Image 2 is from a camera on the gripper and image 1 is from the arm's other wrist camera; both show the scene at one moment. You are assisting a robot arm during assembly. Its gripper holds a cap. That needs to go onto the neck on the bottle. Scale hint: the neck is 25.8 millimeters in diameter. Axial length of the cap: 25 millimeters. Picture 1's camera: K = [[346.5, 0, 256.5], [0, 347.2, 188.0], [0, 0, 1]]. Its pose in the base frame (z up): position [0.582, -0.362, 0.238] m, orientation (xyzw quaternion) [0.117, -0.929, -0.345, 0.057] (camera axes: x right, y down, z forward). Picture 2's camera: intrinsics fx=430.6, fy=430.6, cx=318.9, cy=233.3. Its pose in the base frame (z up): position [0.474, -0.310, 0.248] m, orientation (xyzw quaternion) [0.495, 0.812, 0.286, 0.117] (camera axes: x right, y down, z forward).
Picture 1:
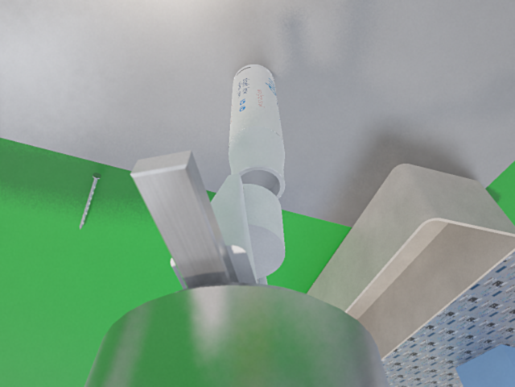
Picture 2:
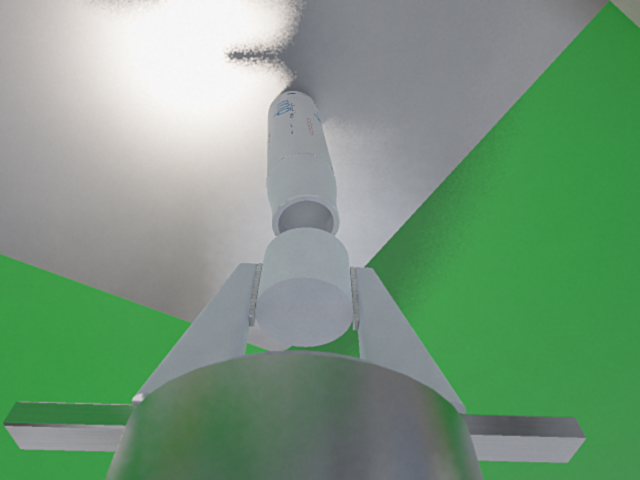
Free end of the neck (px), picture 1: (258, 187)
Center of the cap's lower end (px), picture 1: (247, 211)
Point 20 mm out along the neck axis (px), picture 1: (259, 217)
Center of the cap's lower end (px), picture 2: (306, 261)
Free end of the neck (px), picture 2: (306, 224)
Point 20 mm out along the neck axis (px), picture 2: (310, 257)
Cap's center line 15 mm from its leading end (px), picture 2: (305, 291)
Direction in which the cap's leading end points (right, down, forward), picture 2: [0.00, -0.59, 0.81]
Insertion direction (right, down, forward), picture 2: [-0.09, -0.58, 0.81]
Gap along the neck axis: 15.7 mm
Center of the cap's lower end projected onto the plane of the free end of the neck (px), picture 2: (303, 235)
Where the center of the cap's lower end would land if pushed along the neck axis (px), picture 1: (246, 188)

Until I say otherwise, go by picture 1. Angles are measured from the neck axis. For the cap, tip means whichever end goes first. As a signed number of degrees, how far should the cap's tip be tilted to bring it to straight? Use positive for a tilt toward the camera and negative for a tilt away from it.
+5.1°

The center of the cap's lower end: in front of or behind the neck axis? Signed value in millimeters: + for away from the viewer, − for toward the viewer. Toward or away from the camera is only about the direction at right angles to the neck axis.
0.2

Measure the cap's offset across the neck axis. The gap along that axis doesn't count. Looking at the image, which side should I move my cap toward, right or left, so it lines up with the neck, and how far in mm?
Right, 5.3 mm

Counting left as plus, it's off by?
5.3 mm

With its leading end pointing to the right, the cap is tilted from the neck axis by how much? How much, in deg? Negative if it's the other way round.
1.4

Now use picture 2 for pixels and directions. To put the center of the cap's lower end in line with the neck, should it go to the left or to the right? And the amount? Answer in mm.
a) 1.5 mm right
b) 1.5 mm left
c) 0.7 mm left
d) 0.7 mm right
a

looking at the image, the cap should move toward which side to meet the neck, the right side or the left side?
the right side
